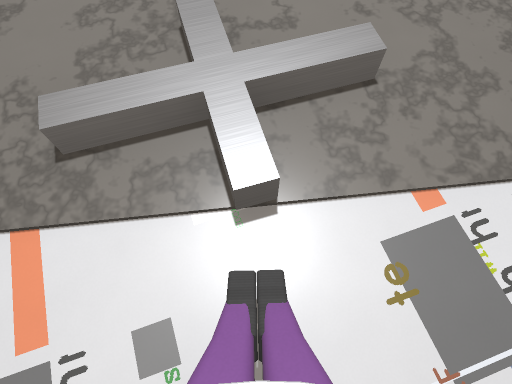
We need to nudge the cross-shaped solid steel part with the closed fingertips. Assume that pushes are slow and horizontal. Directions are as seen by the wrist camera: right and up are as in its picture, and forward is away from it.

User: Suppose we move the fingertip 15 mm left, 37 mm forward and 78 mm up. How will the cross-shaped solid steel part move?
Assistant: It slides along with almost no turn.

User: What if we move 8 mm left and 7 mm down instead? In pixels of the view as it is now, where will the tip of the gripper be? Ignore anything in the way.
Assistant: [233, 304]
